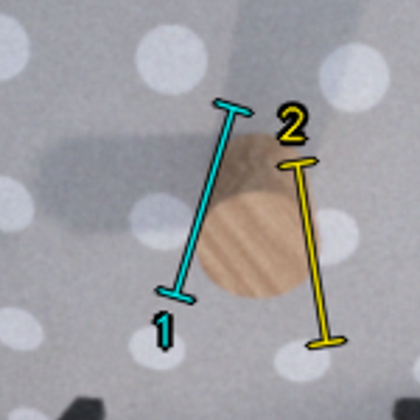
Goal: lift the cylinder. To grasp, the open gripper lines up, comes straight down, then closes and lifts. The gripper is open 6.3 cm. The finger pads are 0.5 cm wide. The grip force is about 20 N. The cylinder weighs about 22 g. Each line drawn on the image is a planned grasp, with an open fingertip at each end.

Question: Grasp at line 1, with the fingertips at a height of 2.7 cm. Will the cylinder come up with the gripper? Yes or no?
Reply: No
